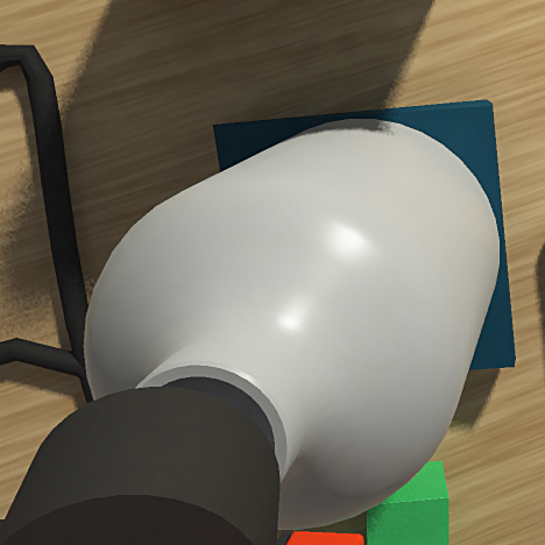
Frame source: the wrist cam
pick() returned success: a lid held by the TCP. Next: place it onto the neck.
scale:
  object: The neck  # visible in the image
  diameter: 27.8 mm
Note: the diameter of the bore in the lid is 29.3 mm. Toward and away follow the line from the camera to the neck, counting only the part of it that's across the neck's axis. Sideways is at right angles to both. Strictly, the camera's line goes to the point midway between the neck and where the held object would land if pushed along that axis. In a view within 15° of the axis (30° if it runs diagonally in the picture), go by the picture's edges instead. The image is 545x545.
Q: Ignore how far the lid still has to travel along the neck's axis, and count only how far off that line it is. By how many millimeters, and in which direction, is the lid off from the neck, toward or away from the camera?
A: 2.1 mm toward the camera
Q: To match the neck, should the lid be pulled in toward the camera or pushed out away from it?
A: Pushed out
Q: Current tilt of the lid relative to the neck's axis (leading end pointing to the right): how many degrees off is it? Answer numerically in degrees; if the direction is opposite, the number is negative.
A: -15.8
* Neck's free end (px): (204, 442)
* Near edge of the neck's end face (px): (253, 384)
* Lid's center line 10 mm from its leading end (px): (147, 532)
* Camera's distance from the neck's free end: 16.9 cm
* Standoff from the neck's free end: 18.0 mm
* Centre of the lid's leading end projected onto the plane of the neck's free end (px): (207, 430)
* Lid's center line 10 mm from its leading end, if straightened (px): (124, 526)
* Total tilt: 16.6 degrees
